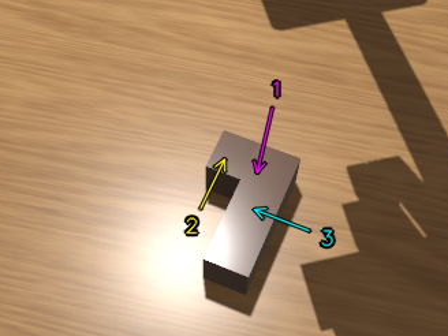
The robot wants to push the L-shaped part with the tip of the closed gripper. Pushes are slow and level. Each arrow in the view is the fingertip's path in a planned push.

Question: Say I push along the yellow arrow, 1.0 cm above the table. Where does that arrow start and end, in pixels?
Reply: From (200, 208) to (224, 159)

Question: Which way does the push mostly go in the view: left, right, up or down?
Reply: up

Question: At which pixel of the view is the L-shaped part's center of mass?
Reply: (247, 206)

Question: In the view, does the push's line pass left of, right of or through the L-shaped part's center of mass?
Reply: Left of it

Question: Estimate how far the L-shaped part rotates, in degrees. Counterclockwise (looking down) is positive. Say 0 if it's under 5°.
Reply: -35
